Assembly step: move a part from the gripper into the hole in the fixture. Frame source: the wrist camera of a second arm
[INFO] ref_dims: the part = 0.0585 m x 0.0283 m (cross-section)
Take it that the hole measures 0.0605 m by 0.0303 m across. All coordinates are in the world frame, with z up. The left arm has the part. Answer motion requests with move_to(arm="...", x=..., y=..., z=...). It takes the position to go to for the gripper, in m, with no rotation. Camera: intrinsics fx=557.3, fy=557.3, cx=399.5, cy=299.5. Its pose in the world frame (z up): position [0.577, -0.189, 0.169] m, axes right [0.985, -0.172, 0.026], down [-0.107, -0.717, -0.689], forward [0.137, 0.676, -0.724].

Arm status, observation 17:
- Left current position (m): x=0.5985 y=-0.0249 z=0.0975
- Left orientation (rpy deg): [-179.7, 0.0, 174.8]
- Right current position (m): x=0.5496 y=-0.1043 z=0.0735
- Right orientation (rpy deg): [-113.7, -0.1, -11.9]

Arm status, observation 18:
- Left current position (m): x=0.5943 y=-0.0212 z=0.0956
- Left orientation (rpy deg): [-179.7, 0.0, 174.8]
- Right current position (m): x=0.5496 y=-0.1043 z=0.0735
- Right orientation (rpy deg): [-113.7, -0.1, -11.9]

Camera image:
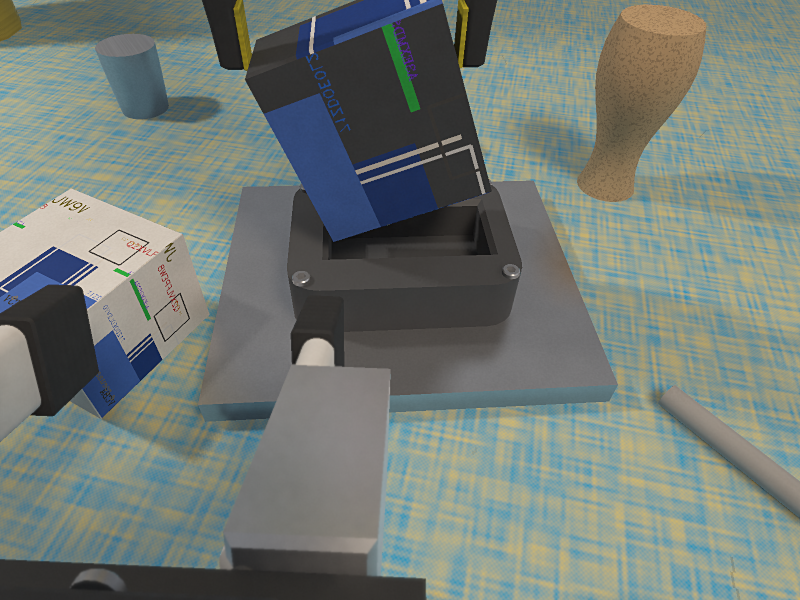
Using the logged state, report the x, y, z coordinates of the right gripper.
x=0.5496 y=-0.1043 z=0.0735
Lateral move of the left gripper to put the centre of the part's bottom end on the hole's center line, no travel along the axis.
move_to(arm="left", x=0.5943, y=-0.0224, z=0.0956)
